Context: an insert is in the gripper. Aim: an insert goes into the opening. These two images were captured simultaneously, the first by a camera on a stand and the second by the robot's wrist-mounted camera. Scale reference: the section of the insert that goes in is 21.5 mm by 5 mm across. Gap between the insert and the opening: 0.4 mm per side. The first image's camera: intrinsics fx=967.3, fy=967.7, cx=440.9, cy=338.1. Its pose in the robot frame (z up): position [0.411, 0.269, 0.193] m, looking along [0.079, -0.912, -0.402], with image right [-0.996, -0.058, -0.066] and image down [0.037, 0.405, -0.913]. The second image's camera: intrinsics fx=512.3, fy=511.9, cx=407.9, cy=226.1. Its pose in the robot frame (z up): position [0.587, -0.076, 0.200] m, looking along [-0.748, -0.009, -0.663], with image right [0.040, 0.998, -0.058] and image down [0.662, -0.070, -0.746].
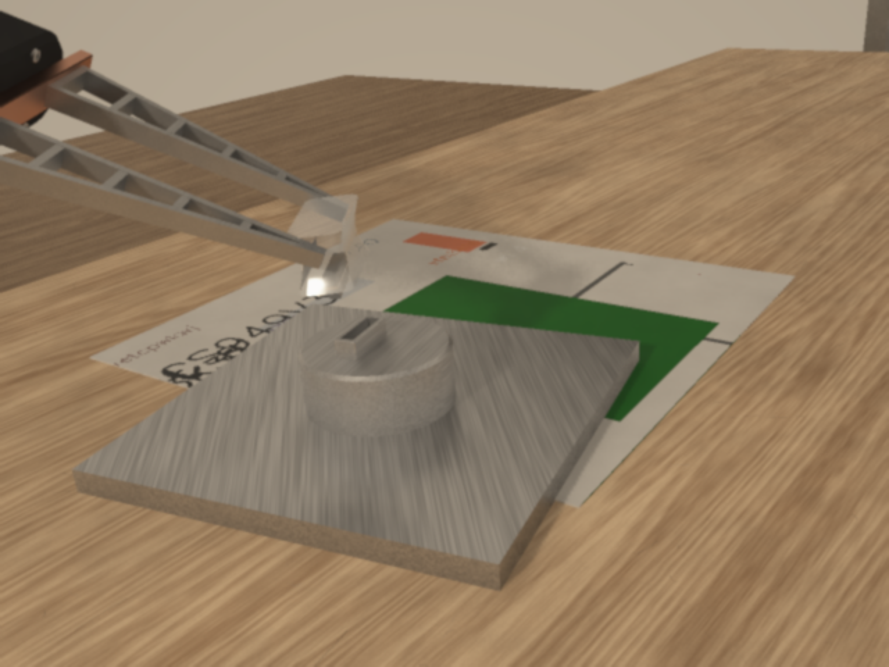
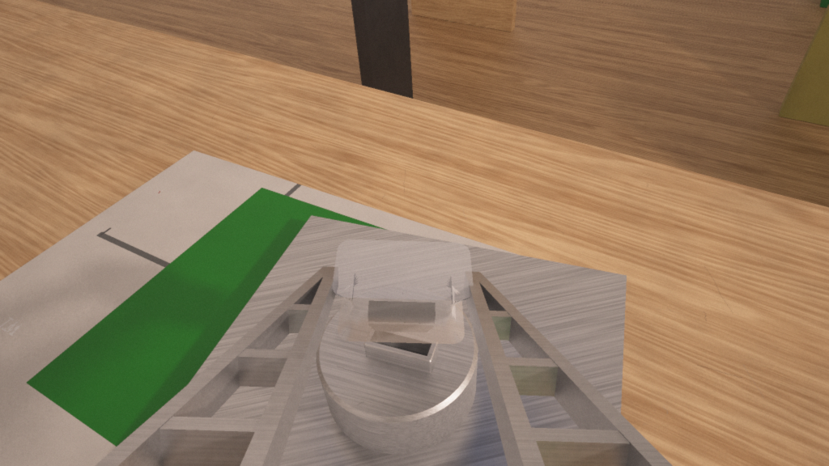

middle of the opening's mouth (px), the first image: (360, 328)
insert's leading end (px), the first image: (339, 289)
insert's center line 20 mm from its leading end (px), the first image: (329, 242)
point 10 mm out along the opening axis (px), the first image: (357, 305)
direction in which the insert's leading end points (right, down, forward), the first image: [0.16, 0.87, 0.47]
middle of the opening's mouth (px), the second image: (400, 342)
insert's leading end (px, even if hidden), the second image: (401, 326)
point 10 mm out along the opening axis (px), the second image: (398, 325)
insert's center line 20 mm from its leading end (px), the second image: (402, 291)
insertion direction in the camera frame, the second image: [0.06, 0.75, 0.66]
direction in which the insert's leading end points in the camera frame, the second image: [-0.03, 0.69, 0.73]
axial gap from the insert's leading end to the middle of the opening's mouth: 17.4 mm
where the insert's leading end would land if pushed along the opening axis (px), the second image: (404, 356)
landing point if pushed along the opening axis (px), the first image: (344, 330)

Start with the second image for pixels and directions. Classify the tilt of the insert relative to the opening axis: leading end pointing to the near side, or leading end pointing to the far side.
far side

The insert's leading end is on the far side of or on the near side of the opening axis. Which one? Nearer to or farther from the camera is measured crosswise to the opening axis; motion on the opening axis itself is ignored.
near side

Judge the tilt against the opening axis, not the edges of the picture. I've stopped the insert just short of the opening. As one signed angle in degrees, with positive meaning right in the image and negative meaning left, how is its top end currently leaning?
5°

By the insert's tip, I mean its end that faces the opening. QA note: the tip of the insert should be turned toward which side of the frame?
Right

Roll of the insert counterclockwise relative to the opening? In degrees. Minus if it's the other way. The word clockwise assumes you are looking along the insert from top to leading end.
18

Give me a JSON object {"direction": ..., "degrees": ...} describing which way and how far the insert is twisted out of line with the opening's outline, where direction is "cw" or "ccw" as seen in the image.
{"direction": "ccw", "degrees": 18}

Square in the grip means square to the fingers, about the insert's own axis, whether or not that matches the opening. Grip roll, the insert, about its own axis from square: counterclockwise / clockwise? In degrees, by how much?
0°
